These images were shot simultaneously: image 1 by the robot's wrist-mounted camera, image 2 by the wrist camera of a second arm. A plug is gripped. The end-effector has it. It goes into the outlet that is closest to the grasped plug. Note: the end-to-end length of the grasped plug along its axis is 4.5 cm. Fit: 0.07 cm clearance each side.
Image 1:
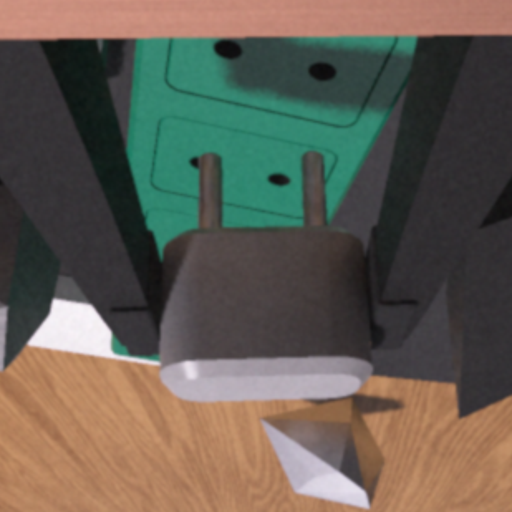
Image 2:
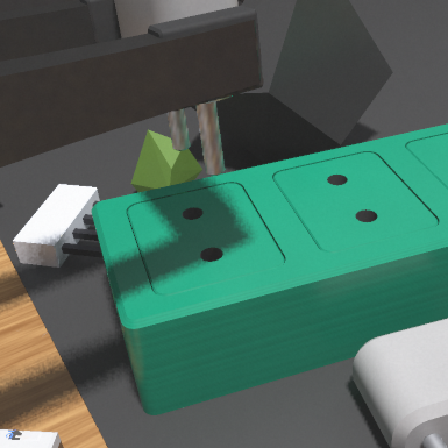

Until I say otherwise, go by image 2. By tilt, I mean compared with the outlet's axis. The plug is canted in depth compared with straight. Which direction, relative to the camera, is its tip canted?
Toward the camera

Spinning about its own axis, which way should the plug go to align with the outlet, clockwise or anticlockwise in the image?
It should go clockwise.

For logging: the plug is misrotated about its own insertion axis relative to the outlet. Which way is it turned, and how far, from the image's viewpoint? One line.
counterclockwise 11 degrees

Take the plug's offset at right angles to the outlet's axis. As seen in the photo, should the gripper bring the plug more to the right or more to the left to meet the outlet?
It should bring it more to the left.

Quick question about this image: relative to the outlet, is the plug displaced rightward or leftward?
It's displaced rightward.
